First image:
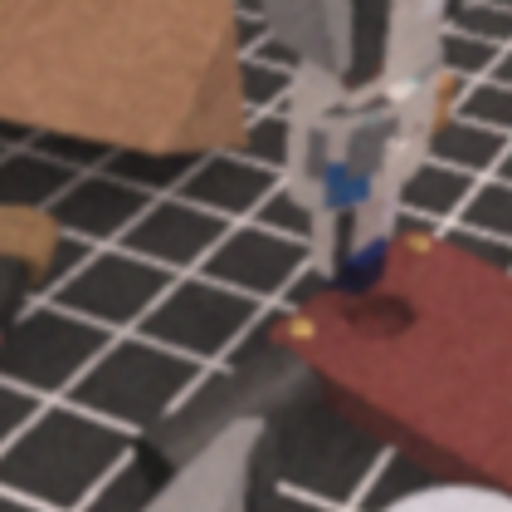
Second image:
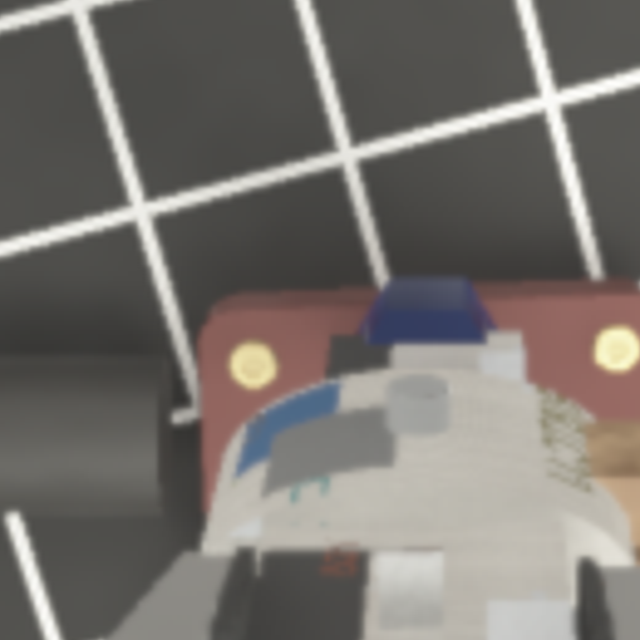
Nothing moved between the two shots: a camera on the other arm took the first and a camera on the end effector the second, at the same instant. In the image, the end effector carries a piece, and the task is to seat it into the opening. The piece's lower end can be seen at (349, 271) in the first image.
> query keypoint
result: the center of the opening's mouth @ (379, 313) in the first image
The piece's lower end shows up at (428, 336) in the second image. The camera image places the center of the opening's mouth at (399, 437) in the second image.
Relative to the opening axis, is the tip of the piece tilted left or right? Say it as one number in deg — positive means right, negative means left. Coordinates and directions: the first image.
-6
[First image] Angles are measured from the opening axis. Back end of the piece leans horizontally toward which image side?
Right
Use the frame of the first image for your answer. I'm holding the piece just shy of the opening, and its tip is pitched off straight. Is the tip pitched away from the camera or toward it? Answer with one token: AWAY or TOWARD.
AWAY
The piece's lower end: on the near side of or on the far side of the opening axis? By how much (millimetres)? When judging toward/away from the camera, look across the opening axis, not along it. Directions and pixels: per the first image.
9.7 mm to the far side
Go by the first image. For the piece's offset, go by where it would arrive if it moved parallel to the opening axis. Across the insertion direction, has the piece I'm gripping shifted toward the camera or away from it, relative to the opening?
It has shifted away from the camera.
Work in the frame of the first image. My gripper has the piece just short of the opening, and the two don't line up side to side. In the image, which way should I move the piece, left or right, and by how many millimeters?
Right, 5.6 mm
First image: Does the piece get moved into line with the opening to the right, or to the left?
right
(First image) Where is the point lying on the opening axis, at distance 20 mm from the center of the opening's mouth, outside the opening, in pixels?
(377, 235)
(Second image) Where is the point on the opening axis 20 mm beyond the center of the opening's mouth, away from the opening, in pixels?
(402, 489)
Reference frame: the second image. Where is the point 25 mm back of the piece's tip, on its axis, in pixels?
(423, 441)
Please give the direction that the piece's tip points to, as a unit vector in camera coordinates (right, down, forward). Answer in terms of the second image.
[-0.08, -0.34, 0.94]
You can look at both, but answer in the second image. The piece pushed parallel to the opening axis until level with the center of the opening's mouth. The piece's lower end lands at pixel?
(427, 329)
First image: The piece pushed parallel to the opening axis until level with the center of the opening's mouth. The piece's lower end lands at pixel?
(350, 284)
